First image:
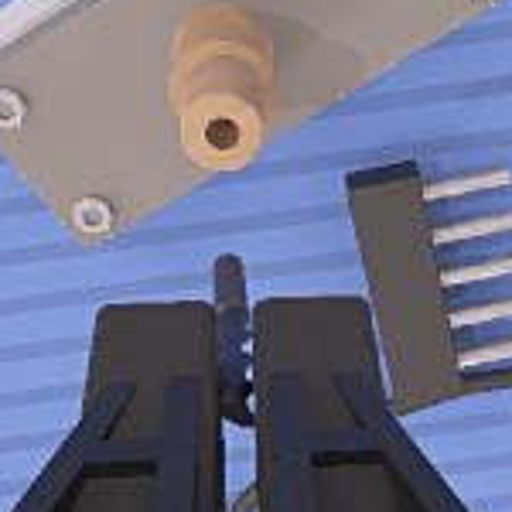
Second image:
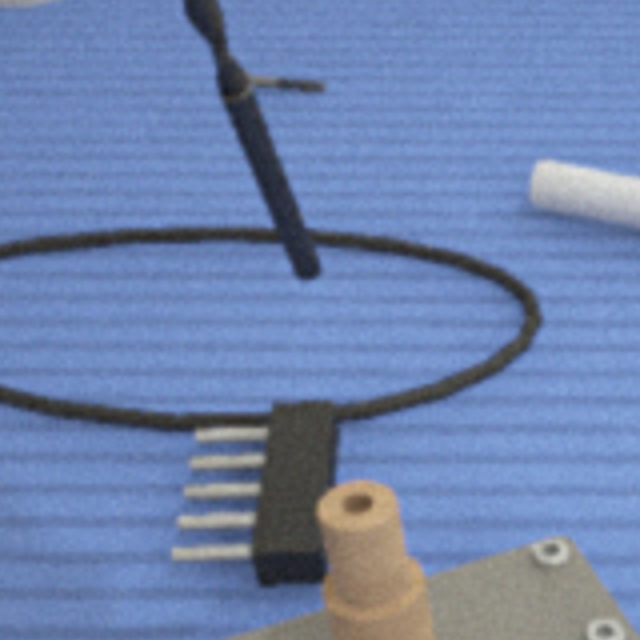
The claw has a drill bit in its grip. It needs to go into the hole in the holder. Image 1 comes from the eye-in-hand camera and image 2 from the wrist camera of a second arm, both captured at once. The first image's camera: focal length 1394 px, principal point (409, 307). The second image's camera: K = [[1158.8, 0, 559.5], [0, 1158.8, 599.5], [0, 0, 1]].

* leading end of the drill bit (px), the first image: (228, 267)
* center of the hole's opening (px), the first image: (222, 133)
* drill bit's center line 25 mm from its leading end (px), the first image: (231, 317)
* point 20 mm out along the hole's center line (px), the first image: (222, 199)
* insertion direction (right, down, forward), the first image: [-0.11, -0.50, 0.86]
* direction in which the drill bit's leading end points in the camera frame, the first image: [-0.14, -0.22, 0.97]
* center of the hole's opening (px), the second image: (356, 503)
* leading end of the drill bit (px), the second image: (309, 272)
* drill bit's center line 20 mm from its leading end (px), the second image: (253, 134)
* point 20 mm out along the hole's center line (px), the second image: (330, 381)
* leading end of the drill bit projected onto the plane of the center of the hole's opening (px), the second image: (355, 495)
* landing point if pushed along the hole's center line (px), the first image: (227, 145)
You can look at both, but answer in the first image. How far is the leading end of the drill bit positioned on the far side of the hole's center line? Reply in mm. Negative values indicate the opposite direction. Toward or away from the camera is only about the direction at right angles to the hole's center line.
1.7
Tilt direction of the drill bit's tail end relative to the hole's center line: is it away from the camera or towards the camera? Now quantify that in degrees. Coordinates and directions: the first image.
18 deg towards
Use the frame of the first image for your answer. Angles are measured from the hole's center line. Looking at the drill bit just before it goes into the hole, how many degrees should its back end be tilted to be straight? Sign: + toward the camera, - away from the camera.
-18°
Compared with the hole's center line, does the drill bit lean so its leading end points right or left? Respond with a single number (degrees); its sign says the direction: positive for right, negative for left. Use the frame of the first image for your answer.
-1
